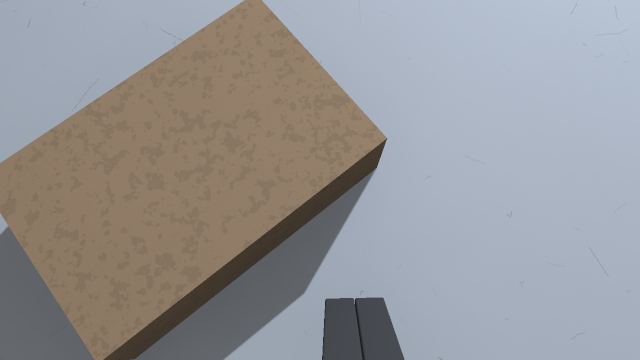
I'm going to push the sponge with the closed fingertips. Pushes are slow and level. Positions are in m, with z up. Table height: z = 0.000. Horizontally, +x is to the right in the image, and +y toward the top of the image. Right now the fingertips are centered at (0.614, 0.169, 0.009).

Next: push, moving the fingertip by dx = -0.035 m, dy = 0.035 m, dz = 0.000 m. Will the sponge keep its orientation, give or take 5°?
Yes.

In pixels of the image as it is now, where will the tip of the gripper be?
(234, 206)
